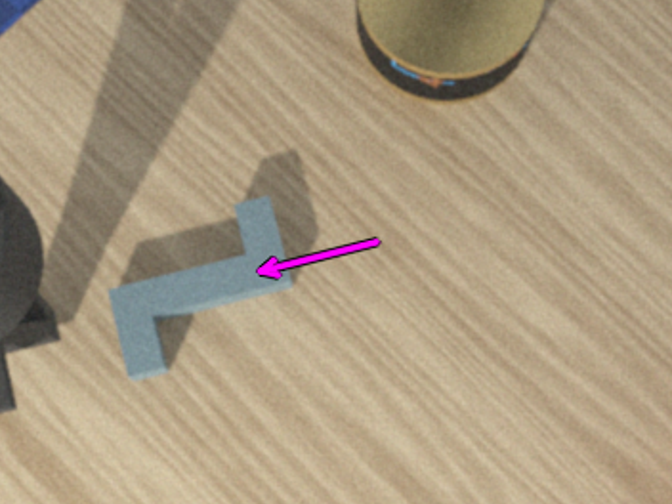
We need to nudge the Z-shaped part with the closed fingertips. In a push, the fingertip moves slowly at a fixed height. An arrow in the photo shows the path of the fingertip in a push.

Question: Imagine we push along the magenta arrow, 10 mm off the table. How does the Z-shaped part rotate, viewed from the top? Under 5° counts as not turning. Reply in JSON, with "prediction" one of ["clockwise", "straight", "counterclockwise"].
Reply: {"prediction": "straight"}
